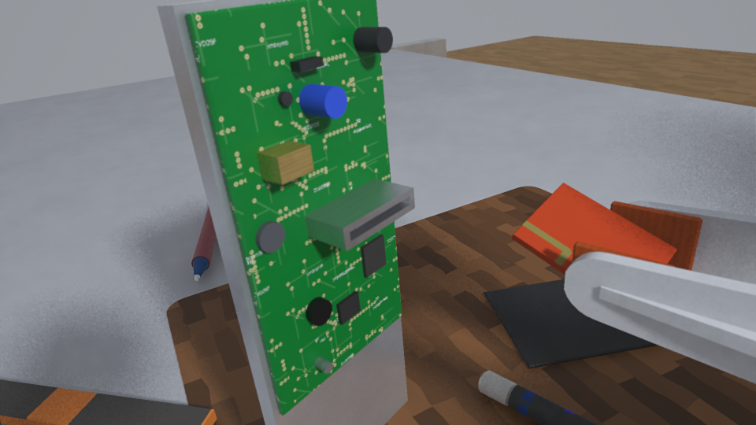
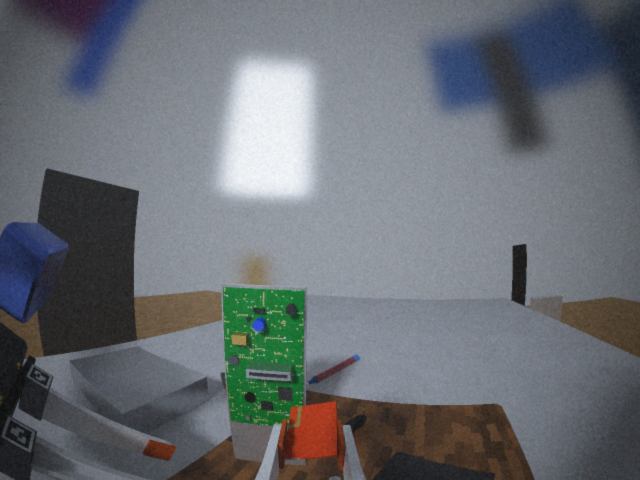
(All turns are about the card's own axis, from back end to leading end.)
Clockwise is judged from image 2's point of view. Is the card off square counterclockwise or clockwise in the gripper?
counterclockwise
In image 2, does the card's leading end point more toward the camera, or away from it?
away
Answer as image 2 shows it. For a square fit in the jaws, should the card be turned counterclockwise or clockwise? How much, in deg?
clockwise, 16.9°
